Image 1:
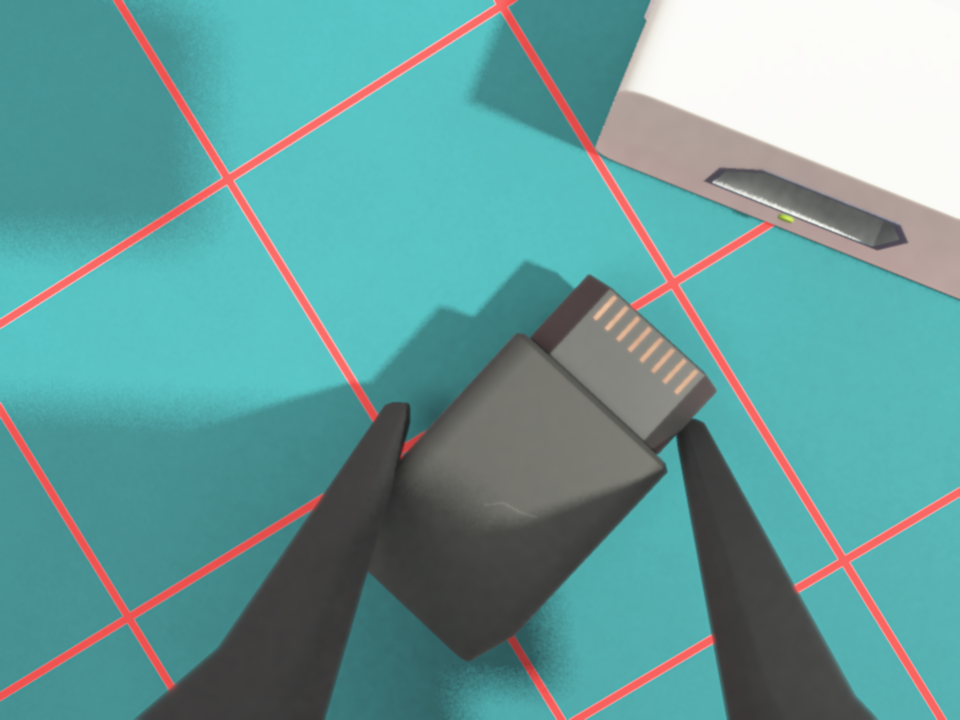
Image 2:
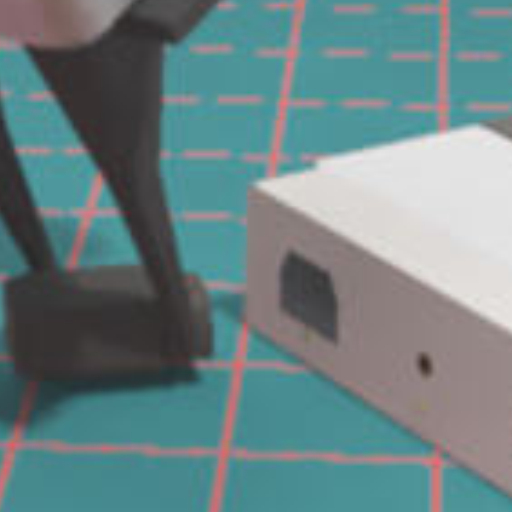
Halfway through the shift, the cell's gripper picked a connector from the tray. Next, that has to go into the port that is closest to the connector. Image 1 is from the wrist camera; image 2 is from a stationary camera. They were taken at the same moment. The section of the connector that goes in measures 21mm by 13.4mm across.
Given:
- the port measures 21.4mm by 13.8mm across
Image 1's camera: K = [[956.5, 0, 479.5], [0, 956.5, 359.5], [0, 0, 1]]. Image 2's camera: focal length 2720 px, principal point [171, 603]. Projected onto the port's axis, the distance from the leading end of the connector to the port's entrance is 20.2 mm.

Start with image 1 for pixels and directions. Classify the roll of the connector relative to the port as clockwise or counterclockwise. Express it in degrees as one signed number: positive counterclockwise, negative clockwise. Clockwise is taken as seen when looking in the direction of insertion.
2
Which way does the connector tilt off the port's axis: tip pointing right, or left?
right
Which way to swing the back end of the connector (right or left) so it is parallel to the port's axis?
right
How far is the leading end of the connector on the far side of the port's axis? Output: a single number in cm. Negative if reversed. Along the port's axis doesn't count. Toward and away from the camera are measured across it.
0.18
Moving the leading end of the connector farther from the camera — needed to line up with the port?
no
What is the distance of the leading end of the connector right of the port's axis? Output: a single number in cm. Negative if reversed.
-1.14
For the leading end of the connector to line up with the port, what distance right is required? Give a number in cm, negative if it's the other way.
1.14
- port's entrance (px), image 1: [809, 206]
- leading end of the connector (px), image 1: [652, 331]
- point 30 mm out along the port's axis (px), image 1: [711, 442]
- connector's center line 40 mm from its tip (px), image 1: [431, 568]
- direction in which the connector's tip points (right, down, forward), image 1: [0.68, -0.74, -0.04]
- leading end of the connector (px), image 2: [204, 312]
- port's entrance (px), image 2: [308, 294]
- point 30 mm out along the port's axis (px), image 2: [192, 322]
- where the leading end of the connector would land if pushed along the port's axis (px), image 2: [281, 293]
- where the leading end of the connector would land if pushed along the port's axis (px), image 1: [715, 177]
